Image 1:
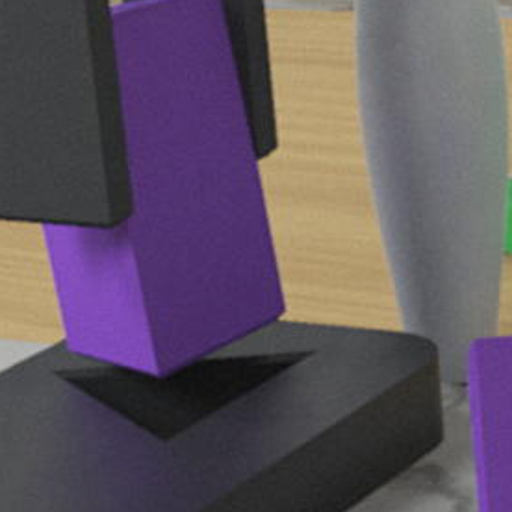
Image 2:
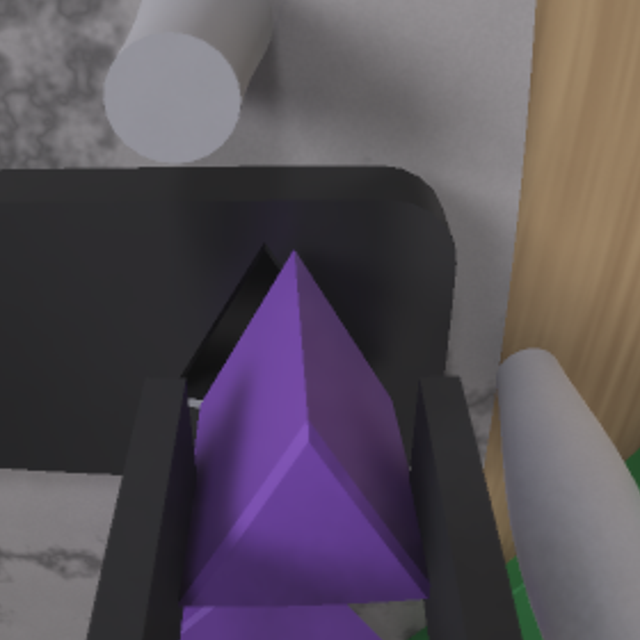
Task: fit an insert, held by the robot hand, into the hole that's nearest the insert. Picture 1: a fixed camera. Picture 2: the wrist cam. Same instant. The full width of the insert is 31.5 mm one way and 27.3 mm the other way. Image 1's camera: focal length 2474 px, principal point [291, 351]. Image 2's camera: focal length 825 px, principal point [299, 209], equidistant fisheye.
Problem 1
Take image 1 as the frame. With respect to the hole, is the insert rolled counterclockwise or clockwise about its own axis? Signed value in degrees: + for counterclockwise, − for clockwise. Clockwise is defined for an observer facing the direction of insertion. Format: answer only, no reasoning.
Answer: 0
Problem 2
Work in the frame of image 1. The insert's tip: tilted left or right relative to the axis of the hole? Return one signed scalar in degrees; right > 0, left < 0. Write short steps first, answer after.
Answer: Tip at [172, 351]
30 mm back along its center line: [129, 138]
If it were straight, that would be at [148, 139]
The difference has a component of 19.3 px left
At about 7.44 px/mm, that's 19.3 / 7.44 = 2.6 mm
Its tail end leans asin(2.6 / 30) = 5° that way, so its tip points right
Answer: 5
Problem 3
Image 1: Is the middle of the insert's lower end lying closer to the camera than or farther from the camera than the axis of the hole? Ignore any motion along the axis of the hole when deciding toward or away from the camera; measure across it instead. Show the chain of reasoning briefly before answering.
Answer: Image 1: tip at [172, 351], hole at [177, 386]
Image 2: tip at [295, 352], hole at [268, 357]
Let g be the gap along the axis, d the offset away from image 1's camera, and s the offset to the right in image 1
s ≈ -0.2 mm
In image 1 it looks 4.8 mm out along the axis: 0.95 g + 0.32 d = 4.8
In image 2 it looks 4.3 mm across the axis (right is positive): 0.76 d + 0.65 s = 4.3
Solving: g = 3.1 mm, d = 5.8 mm
Answer: Farther
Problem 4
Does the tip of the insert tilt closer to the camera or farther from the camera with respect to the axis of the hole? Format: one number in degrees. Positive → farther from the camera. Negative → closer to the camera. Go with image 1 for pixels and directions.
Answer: -6
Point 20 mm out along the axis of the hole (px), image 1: [161, 245]
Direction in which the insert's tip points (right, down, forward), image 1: [0.19, 0.96, 0.21]
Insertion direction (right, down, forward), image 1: [0.09, 0.95, 0.31]
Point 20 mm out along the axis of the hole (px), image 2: [264, 439]
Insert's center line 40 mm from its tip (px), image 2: [306, 514]
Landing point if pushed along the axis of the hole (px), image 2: [295, 340]
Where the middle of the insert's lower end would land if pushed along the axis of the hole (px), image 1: [175, 373]
